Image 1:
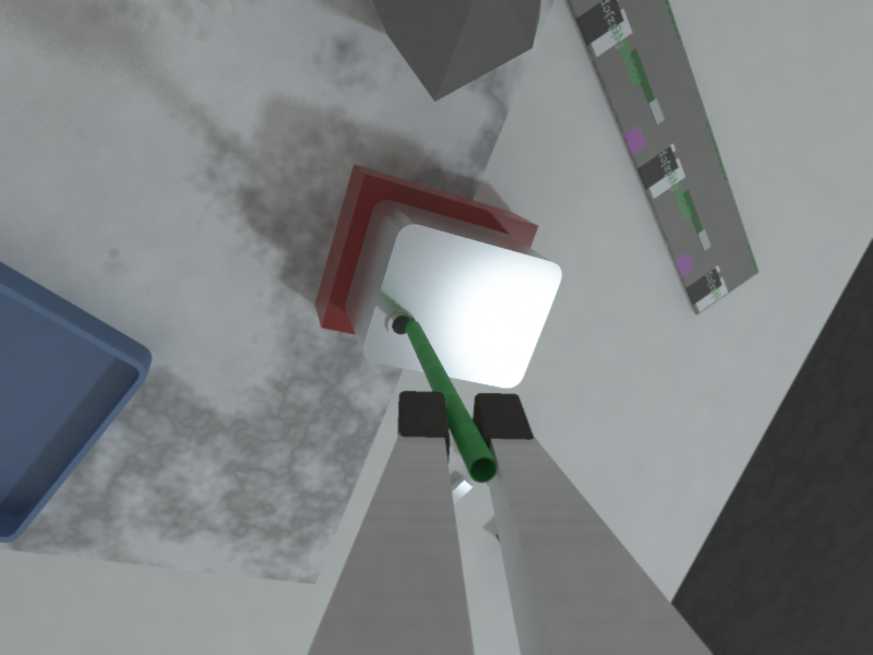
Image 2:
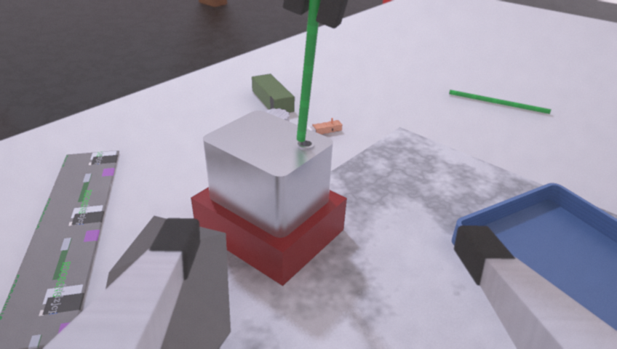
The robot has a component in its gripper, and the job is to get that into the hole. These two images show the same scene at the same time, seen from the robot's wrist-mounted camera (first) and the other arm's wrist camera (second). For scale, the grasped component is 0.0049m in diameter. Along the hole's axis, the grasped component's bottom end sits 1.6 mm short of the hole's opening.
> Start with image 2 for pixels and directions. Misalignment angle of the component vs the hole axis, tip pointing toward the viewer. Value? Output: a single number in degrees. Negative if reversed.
-9

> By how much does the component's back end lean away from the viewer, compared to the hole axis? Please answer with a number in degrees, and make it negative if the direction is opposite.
-9

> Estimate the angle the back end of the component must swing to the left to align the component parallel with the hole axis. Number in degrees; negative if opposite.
4

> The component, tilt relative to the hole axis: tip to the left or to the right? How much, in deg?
left, 4°

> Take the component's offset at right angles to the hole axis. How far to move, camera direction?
2 mm toward the camera.

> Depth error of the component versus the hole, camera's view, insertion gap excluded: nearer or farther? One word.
farther

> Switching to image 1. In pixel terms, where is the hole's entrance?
[401, 325]

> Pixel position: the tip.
[413, 328]

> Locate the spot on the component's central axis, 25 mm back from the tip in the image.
[424, 351]

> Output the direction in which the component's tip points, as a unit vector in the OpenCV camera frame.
[-0.15, -0.25, 0.96]

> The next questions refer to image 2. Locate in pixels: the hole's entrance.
[306, 143]

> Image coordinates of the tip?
[300, 139]

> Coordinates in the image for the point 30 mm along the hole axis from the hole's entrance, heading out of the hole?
[307, 91]

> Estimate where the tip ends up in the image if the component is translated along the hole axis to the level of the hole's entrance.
[300, 141]

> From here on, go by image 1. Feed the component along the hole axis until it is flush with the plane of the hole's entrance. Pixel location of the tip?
[411, 326]

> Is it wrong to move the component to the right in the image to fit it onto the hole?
Yes

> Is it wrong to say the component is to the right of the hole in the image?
No

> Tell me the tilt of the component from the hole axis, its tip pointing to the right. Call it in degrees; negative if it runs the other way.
6

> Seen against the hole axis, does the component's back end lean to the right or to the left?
left
